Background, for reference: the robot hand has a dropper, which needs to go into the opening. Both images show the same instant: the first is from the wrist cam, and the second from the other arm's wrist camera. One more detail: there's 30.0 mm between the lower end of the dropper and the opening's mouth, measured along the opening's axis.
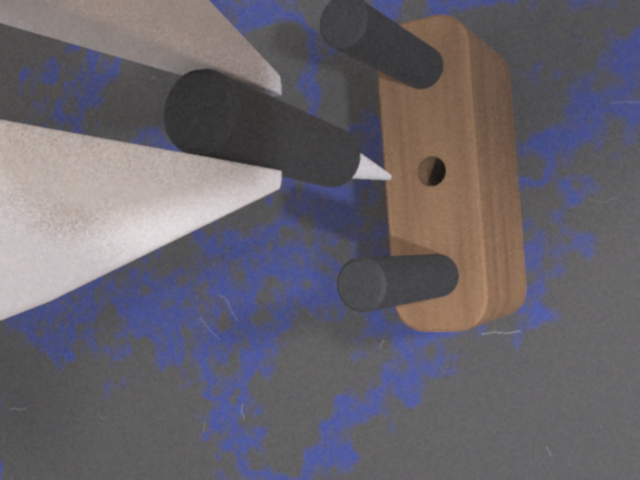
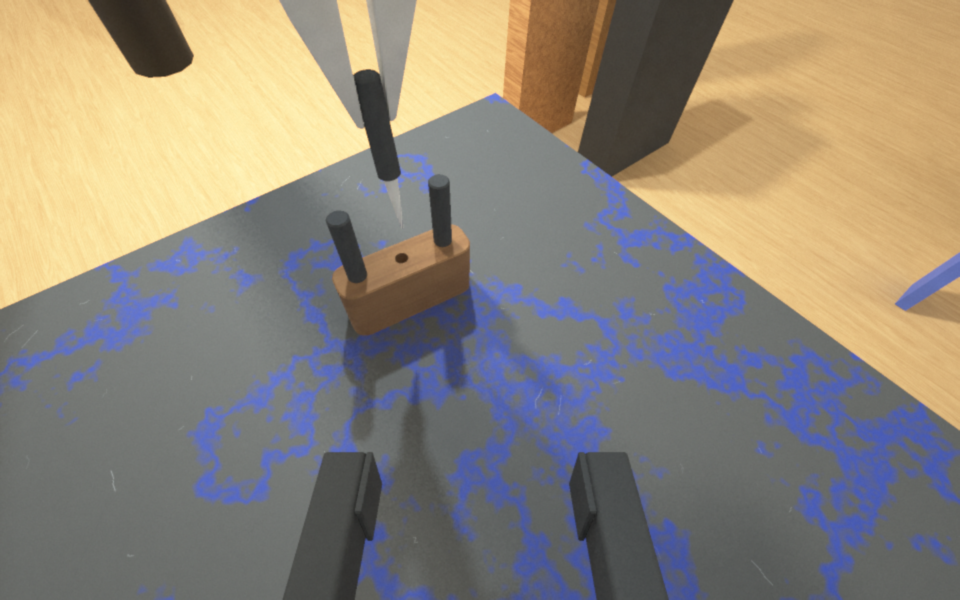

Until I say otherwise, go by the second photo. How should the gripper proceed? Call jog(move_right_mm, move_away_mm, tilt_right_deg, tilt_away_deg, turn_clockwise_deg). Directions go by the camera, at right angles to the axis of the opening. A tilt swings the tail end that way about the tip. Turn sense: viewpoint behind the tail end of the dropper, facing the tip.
jog(-4.2, 0.3, 3, -6, 0)
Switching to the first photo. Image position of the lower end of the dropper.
[388, 176]
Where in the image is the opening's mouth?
[431, 171]
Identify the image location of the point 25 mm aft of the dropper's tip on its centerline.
[356, 166]
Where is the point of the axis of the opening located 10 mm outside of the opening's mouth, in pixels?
[419, 168]
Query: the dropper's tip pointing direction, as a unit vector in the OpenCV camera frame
[0.40, 0.02, 0.92]
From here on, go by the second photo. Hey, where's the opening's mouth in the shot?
[401, 258]
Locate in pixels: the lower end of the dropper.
[402, 227]
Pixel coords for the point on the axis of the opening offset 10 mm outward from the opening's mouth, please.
[399, 248]
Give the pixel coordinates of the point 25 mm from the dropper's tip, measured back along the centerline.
[394, 196]
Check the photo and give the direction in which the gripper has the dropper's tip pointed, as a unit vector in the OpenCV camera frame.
[0.05, 0.61, 0.79]
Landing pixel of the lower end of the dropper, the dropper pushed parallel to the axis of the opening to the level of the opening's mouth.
[407, 257]
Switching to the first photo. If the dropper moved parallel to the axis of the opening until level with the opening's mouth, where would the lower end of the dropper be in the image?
[427, 184]
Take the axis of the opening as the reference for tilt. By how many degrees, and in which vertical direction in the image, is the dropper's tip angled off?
3° down
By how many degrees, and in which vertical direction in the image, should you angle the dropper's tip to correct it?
3° up
